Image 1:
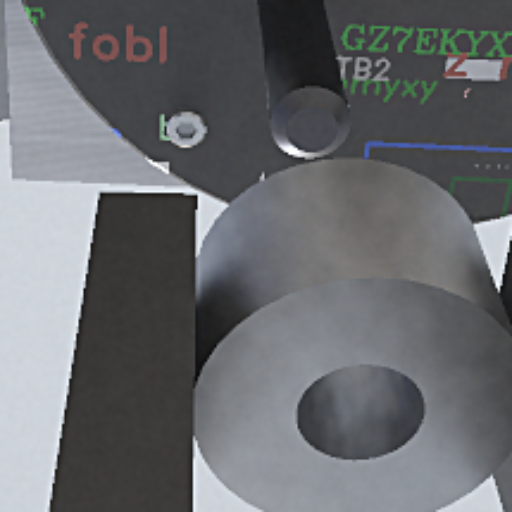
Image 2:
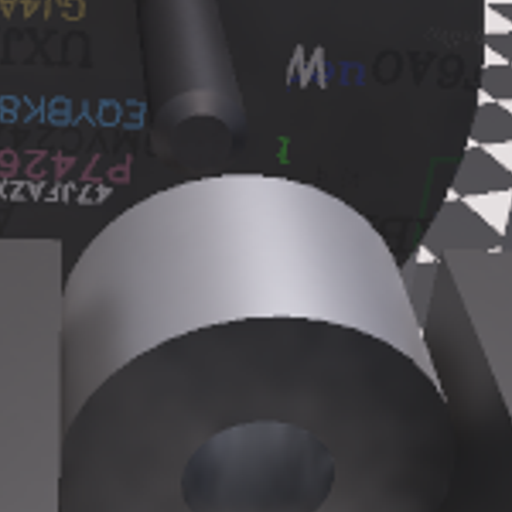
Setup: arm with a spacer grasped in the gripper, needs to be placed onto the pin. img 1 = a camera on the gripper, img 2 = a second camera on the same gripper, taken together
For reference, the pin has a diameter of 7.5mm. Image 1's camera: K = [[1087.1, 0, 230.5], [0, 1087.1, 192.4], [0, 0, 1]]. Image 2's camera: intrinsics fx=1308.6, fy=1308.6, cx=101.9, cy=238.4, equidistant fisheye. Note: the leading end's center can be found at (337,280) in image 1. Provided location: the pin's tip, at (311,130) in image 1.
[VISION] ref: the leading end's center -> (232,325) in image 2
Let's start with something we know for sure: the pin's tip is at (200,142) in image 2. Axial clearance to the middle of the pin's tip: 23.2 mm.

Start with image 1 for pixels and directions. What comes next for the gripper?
It's lined up and straight, so guide it straight on.
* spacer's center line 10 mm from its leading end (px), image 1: (353,372)
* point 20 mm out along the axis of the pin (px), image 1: (333,257)
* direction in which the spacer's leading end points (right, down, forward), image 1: [-0.02, -0.53, 0.85]
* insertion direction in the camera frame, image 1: [-0.02, -0.53, 0.85]
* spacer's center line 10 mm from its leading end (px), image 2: (250,432)
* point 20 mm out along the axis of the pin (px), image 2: (227,292)
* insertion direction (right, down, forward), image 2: [-0.02, -0.53, 0.85]
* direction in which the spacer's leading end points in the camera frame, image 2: [-0.02, -0.53, 0.85]
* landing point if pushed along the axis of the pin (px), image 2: (200,144)
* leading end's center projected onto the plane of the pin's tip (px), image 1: (311,128)
